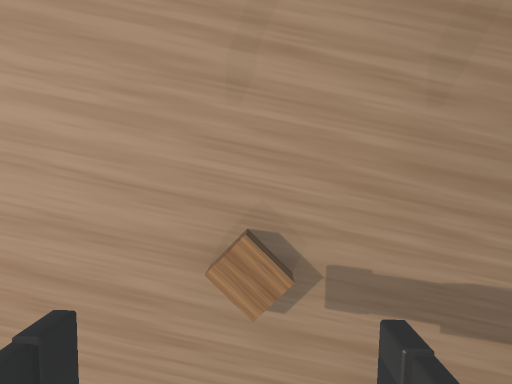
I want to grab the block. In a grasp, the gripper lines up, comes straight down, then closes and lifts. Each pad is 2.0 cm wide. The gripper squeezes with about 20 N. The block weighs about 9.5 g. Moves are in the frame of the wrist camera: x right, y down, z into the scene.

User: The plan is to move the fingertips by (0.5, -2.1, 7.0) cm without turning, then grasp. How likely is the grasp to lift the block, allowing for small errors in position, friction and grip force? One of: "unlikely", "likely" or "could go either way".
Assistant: unlikely

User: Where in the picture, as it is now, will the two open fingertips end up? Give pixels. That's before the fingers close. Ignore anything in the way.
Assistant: (166, 239) and (331, 242)

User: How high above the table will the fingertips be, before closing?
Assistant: 1.0 cm

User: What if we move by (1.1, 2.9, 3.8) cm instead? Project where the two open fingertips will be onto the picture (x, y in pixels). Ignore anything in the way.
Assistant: (160, 370) and (367, 377)

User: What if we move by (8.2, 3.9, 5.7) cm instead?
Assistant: (318, 367) and (501, 373)
